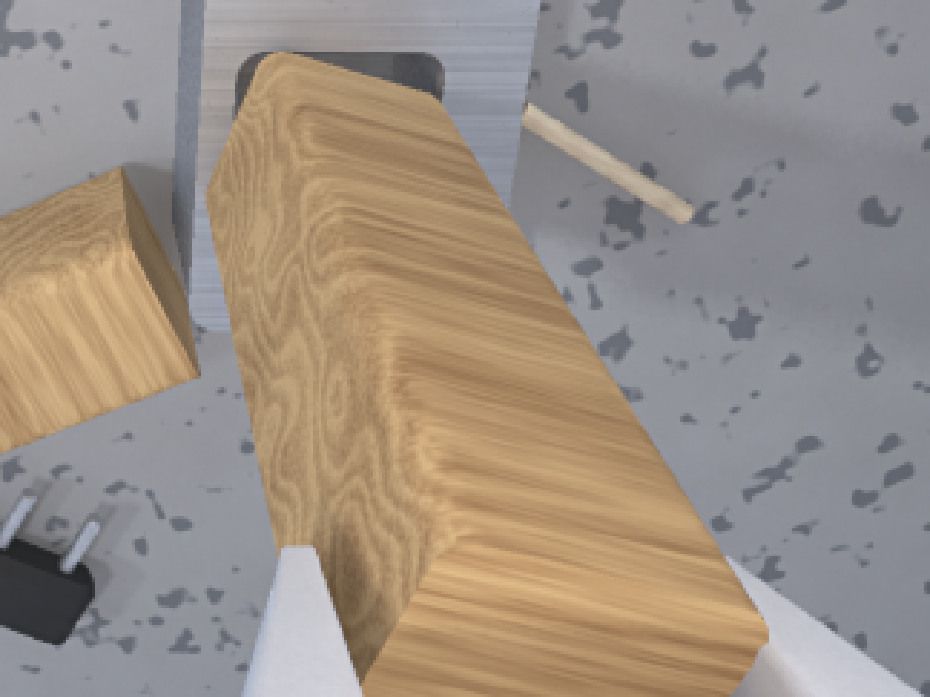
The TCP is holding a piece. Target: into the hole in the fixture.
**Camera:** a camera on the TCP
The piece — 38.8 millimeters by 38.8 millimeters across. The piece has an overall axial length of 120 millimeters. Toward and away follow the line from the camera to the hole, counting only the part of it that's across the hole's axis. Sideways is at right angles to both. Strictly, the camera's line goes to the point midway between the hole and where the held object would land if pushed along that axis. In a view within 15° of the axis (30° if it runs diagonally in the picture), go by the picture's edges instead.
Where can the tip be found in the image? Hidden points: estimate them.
(321, 155)
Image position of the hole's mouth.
(334, 145)
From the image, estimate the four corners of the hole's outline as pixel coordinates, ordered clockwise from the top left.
(242, 55), (442, 55), (420, 230), (231, 230)
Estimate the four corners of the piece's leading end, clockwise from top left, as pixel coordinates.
(266, 46), (451, 99), (372, 257), (197, 209)
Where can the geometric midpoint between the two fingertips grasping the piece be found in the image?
(489, 579)
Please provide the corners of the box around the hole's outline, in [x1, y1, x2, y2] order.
[231, 55, 442, 230]
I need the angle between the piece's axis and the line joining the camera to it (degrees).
32.0°
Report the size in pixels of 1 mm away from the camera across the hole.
4.4
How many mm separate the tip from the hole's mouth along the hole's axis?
1.1 mm
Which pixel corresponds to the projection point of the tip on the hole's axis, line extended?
(335, 148)
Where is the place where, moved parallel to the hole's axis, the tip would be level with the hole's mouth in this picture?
(320, 153)
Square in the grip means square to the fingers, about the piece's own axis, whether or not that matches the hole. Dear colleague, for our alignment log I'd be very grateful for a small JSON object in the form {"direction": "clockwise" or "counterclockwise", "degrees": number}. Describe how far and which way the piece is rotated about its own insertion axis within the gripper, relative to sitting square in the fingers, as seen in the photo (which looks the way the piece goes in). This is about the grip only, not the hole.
{"direction": "clockwise", "degrees": 17.1}
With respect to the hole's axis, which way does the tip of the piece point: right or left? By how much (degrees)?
right, 1.9°
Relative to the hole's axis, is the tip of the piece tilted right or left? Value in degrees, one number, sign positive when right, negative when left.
1.9
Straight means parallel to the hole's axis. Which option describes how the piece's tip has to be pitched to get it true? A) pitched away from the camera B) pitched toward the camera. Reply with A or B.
A
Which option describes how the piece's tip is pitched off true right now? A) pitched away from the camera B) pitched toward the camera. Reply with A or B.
B
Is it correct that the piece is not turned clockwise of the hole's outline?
No
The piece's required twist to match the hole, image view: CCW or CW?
CCW
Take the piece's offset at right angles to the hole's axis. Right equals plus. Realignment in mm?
3.1 mm
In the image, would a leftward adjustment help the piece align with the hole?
No
